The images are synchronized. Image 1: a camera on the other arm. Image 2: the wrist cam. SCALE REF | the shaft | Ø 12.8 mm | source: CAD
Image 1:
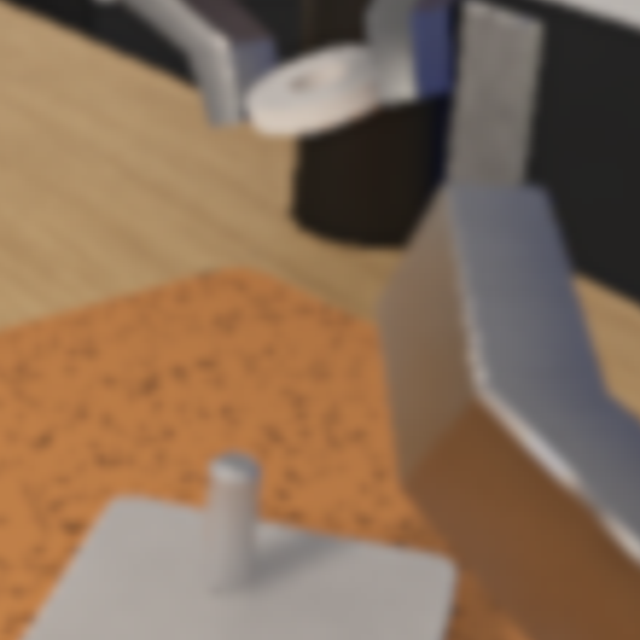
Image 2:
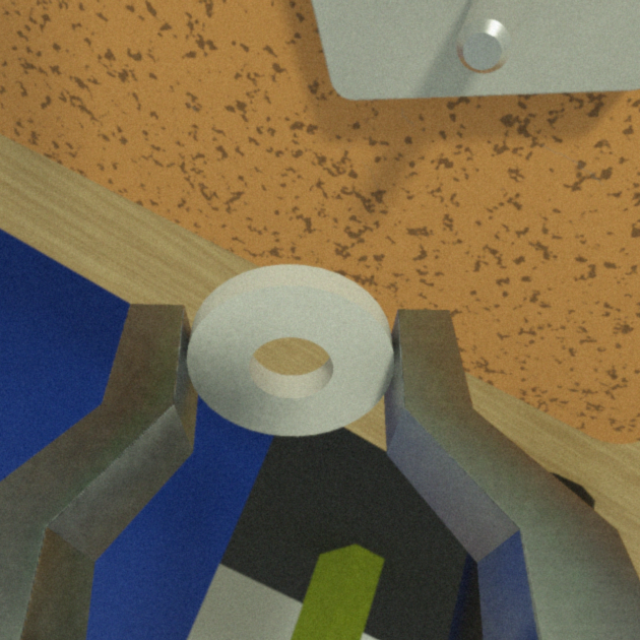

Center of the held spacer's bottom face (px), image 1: (327, 100)
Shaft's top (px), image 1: (237, 461)
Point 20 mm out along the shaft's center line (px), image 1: (244, 387)
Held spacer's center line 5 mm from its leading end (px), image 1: (319, 78)
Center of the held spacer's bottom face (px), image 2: (291, 346)
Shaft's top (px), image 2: (482, 51)
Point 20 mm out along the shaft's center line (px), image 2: (463, 102)
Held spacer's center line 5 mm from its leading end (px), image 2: (291, 367)
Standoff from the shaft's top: 91.3 mm
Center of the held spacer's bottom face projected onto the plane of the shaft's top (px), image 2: (425, 48)
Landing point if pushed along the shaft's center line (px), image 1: (289, 474)
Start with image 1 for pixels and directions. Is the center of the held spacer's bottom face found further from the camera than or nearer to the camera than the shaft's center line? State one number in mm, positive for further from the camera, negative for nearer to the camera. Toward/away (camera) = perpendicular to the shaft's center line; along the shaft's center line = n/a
-3.8
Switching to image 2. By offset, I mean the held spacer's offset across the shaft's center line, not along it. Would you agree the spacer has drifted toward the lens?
No
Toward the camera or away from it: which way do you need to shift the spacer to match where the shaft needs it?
Toward
